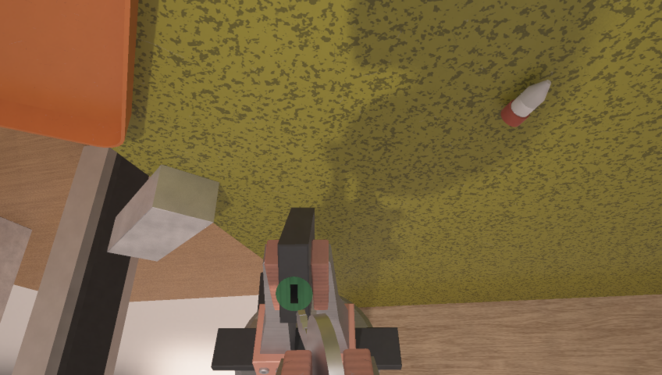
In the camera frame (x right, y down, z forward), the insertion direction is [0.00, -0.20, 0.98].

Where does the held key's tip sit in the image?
(299, 316)

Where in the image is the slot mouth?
(294, 293)

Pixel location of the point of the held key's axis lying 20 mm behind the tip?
(312, 348)

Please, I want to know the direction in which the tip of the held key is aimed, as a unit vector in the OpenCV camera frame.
[-0.24, -0.12, 0.96]

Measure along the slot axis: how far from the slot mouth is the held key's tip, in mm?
16.0 mm

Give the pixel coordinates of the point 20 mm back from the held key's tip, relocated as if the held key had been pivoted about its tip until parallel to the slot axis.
(294, 354)

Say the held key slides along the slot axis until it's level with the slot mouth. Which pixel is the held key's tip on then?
(303, 293)

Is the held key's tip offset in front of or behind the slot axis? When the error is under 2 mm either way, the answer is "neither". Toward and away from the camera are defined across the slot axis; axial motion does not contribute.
neither

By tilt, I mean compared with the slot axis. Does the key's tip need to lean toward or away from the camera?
It needs to lean toward the camera.

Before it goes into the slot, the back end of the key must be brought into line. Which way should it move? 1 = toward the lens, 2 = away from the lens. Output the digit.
2

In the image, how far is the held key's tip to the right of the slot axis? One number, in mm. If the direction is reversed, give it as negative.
3.0

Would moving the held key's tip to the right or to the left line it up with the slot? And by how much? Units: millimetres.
3.0 mm left
